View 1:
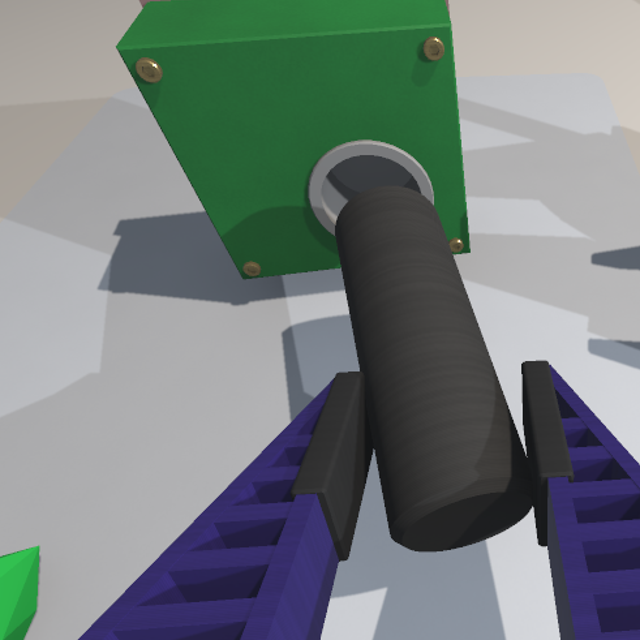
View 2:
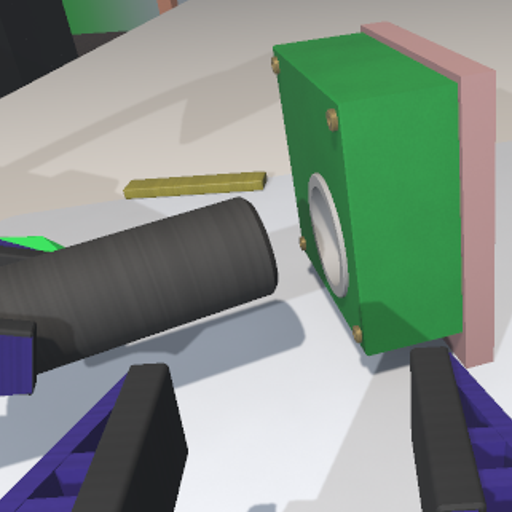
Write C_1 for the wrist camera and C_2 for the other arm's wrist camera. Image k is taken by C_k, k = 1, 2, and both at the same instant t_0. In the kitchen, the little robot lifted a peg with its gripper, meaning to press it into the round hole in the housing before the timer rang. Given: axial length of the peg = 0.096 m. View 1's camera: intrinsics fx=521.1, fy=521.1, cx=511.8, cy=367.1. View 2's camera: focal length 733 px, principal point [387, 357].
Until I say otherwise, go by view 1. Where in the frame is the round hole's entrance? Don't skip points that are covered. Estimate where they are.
[373, 200]
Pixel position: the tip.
[388, 227]
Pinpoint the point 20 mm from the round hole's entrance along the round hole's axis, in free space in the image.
[373, 237]
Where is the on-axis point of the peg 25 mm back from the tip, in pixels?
[403, 283]
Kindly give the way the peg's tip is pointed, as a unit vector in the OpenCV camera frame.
[-0.30, -0.78, 0.55]
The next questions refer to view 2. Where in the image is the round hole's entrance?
[325, 237]
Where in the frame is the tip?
[261, 244]
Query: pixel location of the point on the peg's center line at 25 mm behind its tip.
[183, 269]
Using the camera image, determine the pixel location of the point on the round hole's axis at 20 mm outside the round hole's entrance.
[265, 249]
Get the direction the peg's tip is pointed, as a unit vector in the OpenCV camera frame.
[0.89, -0.35, 0.30]
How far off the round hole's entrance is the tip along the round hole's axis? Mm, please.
21.6 mm
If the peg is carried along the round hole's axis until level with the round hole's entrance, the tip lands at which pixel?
[327, 230]
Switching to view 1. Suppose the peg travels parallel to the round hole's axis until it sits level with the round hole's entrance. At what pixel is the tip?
[386, 187]
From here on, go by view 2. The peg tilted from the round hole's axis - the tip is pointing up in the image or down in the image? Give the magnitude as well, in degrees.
6 degrees up
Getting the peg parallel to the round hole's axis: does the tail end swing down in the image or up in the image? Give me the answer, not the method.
Up
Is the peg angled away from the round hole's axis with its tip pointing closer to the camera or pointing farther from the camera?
Farther
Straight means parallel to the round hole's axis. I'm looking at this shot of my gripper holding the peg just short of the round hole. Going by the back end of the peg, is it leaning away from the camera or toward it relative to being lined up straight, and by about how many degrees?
Toward the camera, 6°
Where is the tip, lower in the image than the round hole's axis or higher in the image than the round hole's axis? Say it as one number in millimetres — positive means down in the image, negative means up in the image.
-2.0
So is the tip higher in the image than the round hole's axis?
Yes
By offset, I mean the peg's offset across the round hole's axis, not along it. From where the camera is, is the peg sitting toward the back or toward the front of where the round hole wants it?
front
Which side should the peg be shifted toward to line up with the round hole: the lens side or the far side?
the far side
